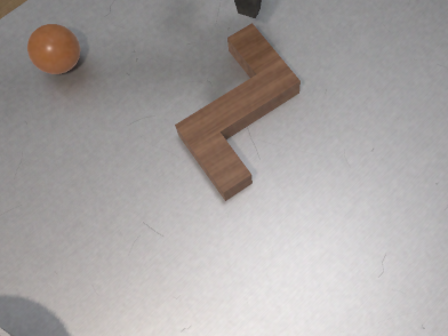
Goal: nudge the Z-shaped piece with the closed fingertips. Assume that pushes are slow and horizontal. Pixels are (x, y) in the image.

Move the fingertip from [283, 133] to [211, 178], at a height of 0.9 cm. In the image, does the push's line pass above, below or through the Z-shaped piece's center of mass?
Below it

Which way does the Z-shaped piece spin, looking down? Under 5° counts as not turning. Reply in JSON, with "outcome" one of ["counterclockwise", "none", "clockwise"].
{"outcome": "clockwise"}
